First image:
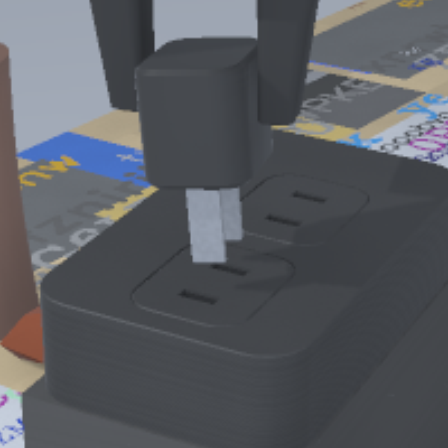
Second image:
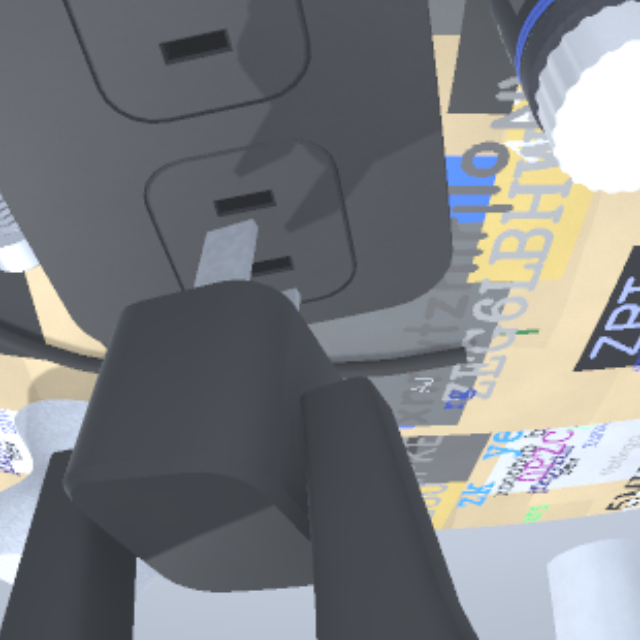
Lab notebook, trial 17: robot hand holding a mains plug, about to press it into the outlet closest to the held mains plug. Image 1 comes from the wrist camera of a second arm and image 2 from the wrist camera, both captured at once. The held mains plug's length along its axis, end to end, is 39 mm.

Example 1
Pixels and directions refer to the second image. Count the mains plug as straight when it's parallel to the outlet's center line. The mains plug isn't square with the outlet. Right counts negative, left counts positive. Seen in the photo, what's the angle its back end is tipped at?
9°
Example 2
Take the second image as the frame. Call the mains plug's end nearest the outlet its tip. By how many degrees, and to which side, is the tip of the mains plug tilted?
9° to the right
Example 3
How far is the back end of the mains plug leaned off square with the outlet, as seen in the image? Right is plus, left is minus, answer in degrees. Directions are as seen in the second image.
-9°
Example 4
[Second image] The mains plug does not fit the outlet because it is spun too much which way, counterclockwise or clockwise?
counterclockwise
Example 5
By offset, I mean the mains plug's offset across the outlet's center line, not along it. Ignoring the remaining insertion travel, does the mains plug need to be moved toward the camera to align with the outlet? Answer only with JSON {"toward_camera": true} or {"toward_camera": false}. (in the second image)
{"toward_camera": false}
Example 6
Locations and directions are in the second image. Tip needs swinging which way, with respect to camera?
Toward the camera.
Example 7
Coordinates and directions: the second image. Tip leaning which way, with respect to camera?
Away from the camera.
